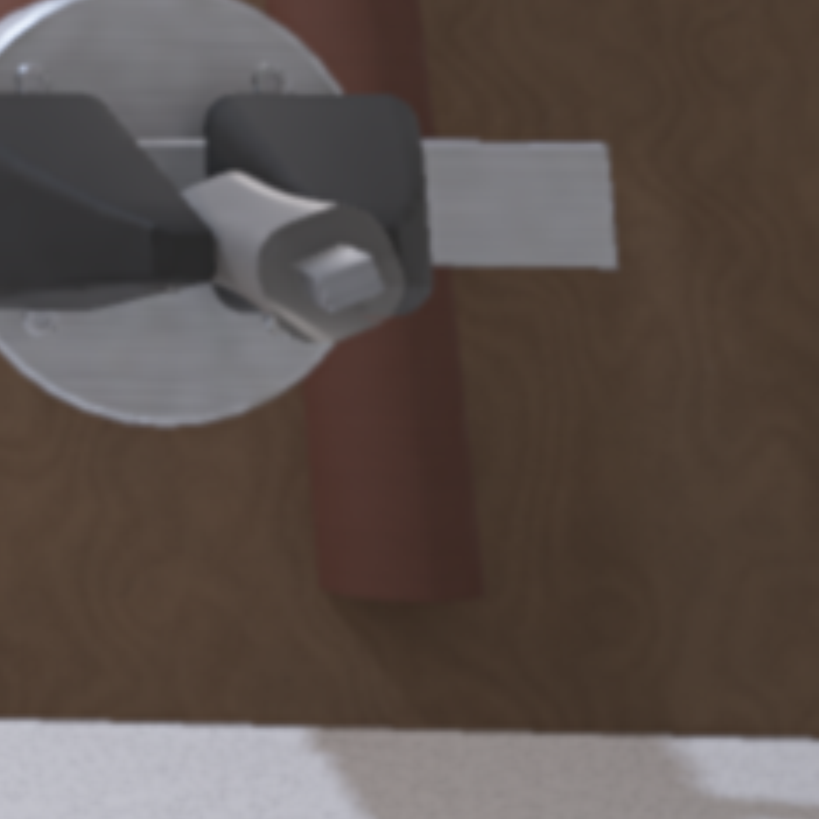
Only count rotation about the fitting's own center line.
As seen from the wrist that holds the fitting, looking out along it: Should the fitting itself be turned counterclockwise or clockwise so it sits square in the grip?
Counterclockwise
